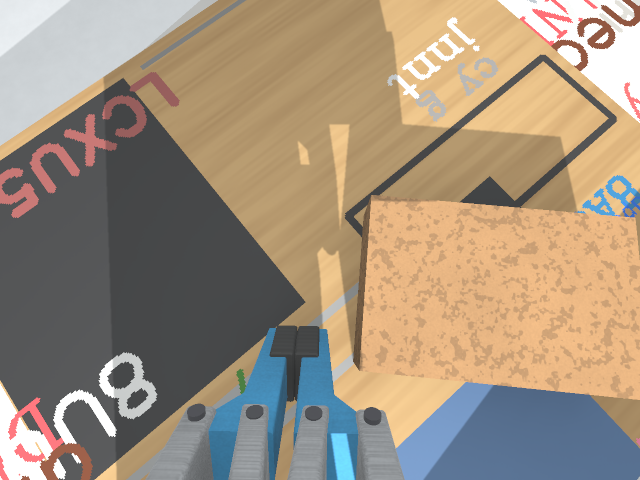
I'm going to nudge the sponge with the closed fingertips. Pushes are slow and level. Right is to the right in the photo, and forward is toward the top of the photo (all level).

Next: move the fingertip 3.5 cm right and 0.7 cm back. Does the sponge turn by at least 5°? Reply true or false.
true

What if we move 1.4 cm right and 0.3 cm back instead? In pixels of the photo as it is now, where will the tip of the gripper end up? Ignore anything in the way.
(334, 357)

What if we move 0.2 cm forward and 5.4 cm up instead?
(282, 356)
